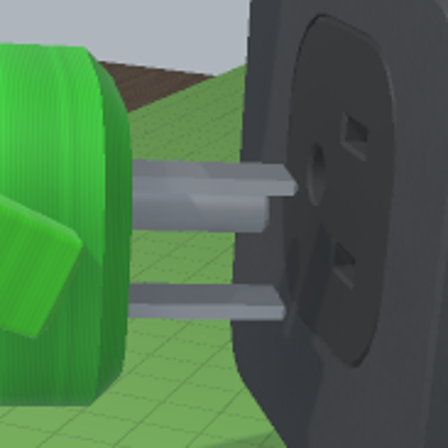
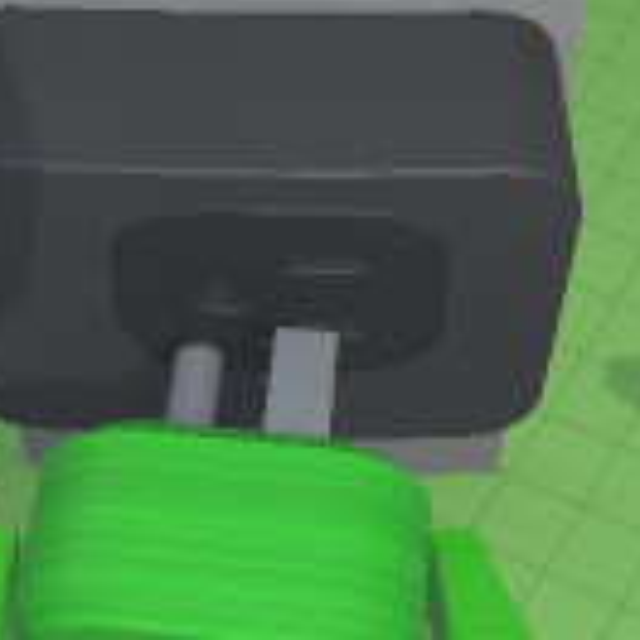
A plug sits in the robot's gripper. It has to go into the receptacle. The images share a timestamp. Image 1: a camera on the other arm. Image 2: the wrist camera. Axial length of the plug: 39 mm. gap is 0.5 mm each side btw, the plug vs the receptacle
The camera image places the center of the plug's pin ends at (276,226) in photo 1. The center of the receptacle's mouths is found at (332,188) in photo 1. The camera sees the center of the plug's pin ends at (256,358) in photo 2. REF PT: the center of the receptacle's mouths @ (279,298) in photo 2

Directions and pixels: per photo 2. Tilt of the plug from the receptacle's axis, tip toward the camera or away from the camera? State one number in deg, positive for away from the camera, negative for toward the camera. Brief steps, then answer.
If it were straight, the plug would be seen about 58° from end-on
It's seen about 58° from end-on
Its rear end leans 58 - 58 = 0°
So: 0

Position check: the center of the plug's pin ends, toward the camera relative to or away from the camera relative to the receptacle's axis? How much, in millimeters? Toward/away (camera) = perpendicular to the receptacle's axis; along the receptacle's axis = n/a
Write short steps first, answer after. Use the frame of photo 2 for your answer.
Photo 2: tip at (256,358), receptacle at (279,298)
Photo 1: tip at (276,226), receptacle at (332,188)
Let g be the gap along the axis, d the offset away from photo 2's camera, and s the offset to the right in photo 2
s ≈ -2.2 mm
In photo 2 it looks 6.7 mm out along the axis: 0.83 g + 0.56 d = 6.7
In photo 1 it looks 4.0 mm across the axis (down is positive): 0.96 d + 0.27 s = 4.0
Solving: g = 4.8 mm, d = 4.8 mm
So: away, 4.8 mm

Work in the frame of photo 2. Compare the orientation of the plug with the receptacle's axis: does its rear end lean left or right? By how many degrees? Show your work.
Tip at (256,358)
30 mm back along its center line: (221,604)
If it were straight, that would be at (244,606)
The difference has a component of 22.6 px left
At about 10.74 px/mm, that's 22.6 / 10.74 = 2.1 mm
Its rear end leans asin(2.1 / 30) = 4° that way, so its tip points right
So: left, 4°

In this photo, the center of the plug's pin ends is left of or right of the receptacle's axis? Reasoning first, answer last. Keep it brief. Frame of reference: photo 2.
Tip at (256,358), receptacle at (279,298)
Gap along the axis ≈ 4.9 mm
Pushed straight in, it lands at (258,321)
Its miss has a component of 20.6 px left
Scale that way ≈ 9.42 px/mm
Offset = 20.6 / 9.42 = 2.2 mm
So: left

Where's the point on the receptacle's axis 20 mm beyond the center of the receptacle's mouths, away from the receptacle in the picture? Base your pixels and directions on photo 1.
(137,186)

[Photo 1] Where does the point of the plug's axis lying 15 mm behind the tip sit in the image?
(130,223)

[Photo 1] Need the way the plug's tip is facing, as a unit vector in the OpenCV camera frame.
[0.98, 0.00, 0.20]

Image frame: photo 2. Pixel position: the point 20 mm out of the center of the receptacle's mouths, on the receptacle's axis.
(273,457)

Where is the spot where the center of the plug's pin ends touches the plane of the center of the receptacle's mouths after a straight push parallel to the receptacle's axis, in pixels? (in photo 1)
(321,227)
